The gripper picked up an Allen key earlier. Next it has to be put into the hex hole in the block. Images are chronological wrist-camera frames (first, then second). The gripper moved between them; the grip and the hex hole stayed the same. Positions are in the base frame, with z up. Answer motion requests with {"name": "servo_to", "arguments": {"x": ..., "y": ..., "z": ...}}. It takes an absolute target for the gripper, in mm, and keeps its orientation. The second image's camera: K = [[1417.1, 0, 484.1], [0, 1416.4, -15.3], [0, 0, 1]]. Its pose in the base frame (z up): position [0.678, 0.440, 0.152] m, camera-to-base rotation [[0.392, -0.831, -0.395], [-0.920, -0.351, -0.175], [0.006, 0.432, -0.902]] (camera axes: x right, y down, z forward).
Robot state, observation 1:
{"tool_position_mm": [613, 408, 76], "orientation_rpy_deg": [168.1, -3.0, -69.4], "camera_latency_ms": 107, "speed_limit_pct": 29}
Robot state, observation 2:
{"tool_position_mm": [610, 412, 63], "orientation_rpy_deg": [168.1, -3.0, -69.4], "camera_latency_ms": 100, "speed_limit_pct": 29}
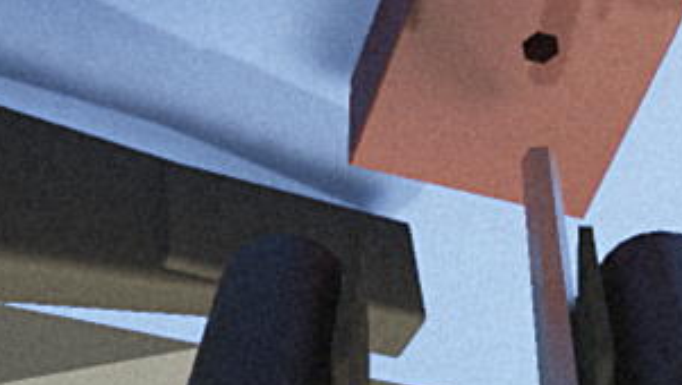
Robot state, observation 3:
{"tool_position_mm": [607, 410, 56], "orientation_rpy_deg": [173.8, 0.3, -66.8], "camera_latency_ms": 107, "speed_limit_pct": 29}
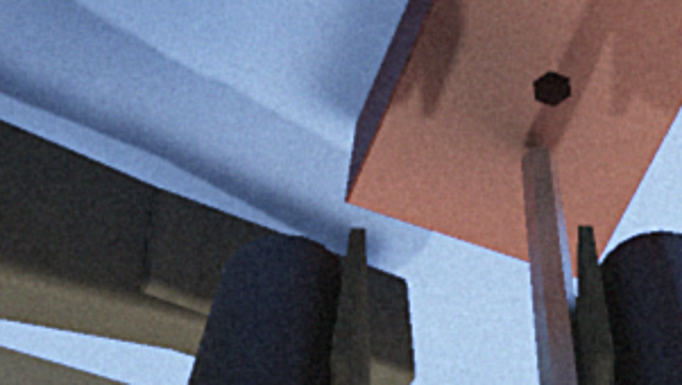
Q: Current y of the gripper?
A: 410
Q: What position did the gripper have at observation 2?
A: [610, 412, 63]
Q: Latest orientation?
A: [173.8, 0.3, -66.8]
